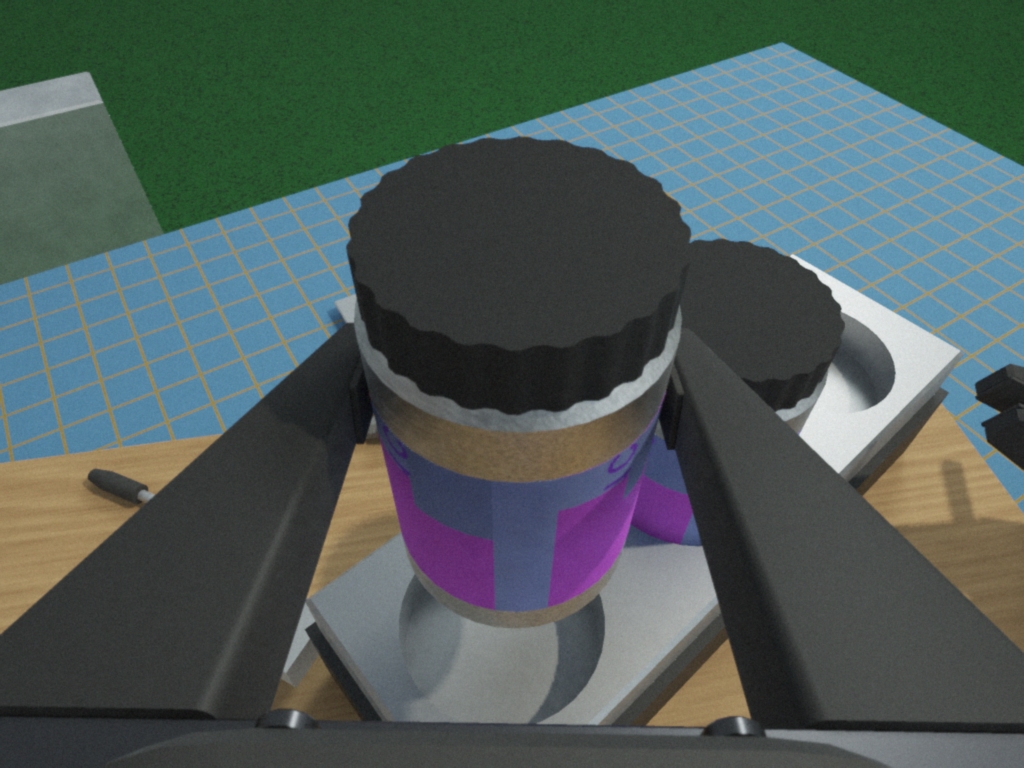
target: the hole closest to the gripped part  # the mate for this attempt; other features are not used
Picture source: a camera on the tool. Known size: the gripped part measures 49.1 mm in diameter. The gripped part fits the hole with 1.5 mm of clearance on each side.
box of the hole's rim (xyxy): [398, 525, 604, 729]
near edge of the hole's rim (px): [501, 729]
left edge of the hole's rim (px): [399, 618]
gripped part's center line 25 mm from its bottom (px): [515, 460]
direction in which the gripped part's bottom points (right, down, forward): [-0.01, 0.66, 0.75]
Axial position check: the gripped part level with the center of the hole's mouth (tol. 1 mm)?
no
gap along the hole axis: 34 mm
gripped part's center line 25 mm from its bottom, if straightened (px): [515, 460]
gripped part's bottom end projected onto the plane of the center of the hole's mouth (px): [513, 587]
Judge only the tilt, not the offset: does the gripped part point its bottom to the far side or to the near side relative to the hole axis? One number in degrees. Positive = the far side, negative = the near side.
0
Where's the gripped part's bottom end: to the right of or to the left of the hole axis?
right
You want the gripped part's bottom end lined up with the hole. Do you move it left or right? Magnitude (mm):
3 mm left
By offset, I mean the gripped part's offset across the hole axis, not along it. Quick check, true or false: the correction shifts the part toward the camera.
True
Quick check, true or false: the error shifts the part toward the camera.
False
